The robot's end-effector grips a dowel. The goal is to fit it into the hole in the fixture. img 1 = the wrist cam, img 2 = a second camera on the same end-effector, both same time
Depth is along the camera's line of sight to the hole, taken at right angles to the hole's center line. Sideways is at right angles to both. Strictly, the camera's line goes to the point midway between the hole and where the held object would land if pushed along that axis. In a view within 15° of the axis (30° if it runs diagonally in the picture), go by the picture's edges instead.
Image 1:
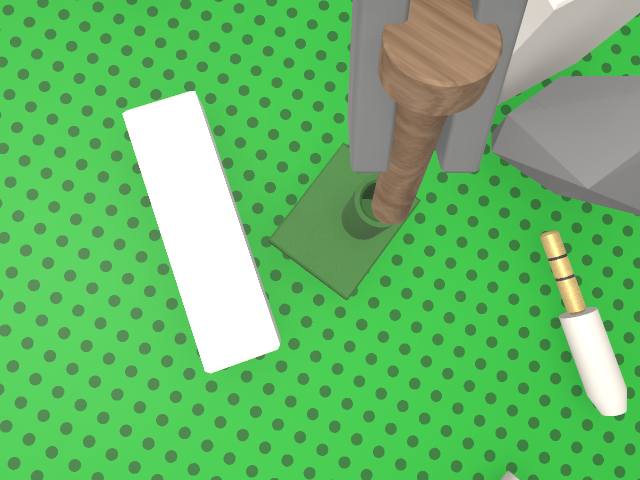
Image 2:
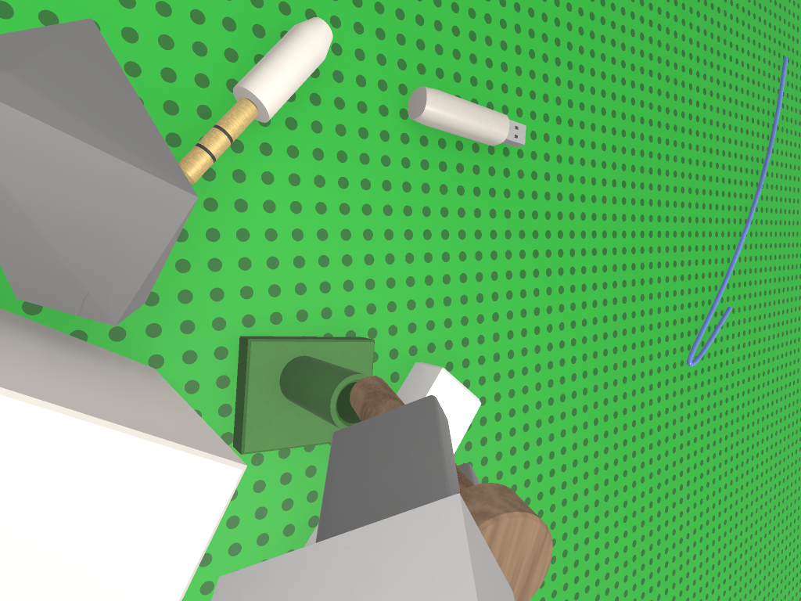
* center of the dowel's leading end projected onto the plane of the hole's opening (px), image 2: (361, 391)

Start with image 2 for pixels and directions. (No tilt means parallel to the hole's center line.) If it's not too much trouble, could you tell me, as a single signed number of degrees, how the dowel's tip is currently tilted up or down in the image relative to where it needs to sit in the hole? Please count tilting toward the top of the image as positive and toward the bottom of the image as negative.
+15.7°

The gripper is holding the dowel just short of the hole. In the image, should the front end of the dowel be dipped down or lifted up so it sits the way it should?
down
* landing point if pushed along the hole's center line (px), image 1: (387, 209)
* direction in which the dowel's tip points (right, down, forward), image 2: [-0.37, -0.24, 0.90]
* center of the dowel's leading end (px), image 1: (390, 207)
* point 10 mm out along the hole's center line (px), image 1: (388, 193)
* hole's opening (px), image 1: (381, 200)
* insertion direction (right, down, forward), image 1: [-0.06, 0.10, 0.99]
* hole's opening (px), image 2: (356, 403)
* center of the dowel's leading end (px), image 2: (369, 395)
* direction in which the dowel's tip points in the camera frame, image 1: [0.00, 0.37, 0.93]
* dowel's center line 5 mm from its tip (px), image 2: (376, 403)

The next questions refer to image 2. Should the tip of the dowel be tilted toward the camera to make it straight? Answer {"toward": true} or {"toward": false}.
{"toward": true}
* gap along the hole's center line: 4.1 mm
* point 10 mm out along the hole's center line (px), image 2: (377, 412)
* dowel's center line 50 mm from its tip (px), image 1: (430, 77)

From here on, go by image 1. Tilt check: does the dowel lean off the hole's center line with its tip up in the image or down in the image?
down

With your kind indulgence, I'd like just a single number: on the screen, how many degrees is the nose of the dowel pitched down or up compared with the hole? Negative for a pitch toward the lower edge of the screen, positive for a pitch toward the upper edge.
-16.4°

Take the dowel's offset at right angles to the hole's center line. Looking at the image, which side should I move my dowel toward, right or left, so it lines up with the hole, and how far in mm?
Left, 1.6 mm
